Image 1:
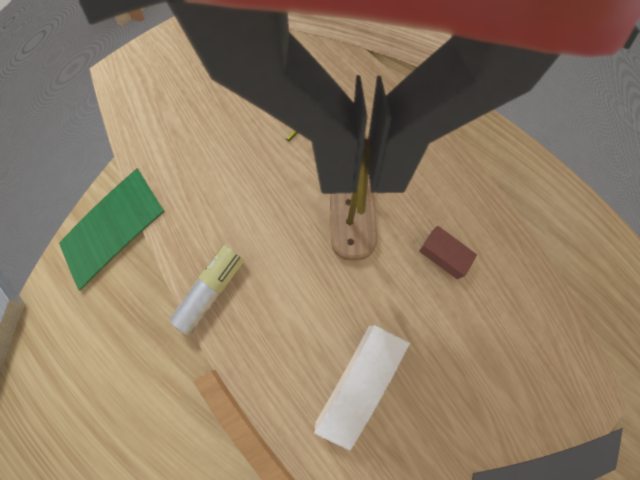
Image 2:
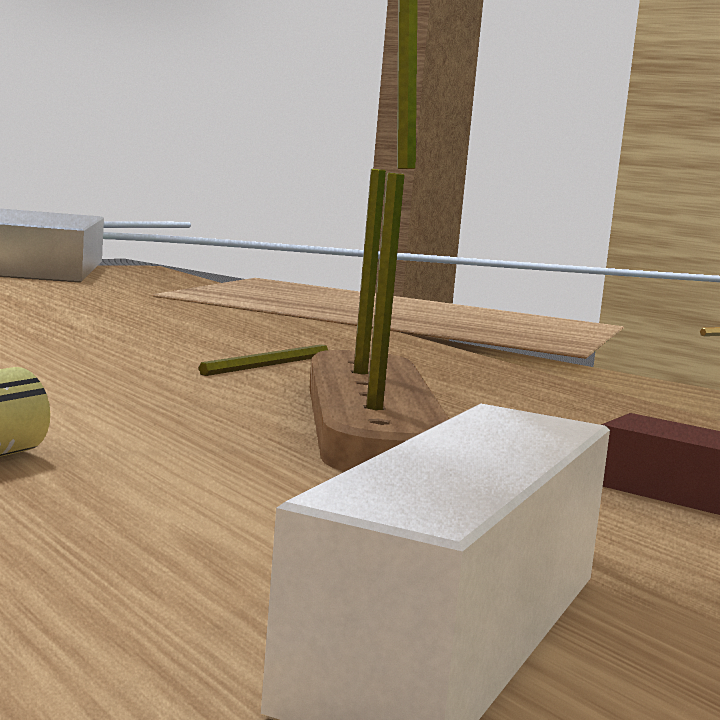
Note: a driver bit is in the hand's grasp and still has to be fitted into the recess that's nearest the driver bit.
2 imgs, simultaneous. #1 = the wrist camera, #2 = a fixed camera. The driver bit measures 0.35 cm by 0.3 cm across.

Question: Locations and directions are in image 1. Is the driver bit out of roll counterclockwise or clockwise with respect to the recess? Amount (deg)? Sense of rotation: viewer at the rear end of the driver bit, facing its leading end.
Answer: Hard to tell from this view: somewhere between 30.0° clockwise and 6.0° counterclockwise. I'd look again from closer, or from another side.
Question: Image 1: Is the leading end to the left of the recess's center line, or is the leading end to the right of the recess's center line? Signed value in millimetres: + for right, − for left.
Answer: 0.5
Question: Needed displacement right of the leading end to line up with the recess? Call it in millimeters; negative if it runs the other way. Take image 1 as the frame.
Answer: -0.5
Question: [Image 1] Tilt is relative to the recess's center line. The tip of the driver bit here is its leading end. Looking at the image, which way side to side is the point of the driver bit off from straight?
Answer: Right
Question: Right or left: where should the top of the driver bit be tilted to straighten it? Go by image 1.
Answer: right
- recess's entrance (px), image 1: [350, 241]
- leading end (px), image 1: [361, 210]
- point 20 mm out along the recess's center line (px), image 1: [354, 230]
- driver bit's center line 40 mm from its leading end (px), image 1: [364, 158]
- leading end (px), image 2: [406, 168]
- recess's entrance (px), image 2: [380, 421]
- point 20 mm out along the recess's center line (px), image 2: [390, 310]
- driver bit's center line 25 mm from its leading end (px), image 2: [407, 16]
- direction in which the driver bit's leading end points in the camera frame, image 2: [0.00, 0.98, 0.18]
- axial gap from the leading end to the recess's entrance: 44.6 mm
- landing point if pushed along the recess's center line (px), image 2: [382, 422]
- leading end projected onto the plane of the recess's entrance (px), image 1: [351, 242]
